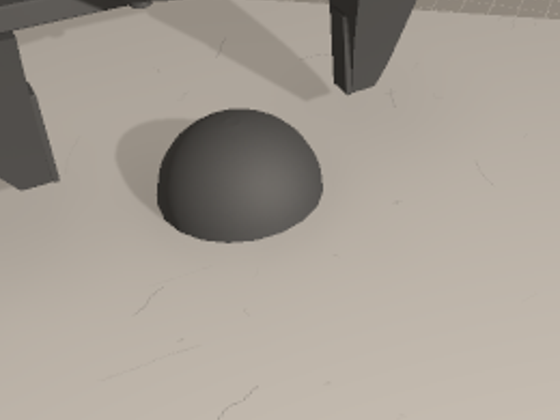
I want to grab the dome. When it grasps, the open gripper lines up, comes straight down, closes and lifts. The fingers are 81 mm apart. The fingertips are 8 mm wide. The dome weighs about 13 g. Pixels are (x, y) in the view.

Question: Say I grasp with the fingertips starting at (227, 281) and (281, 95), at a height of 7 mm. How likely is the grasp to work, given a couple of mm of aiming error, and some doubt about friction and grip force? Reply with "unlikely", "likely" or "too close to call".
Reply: too close to call
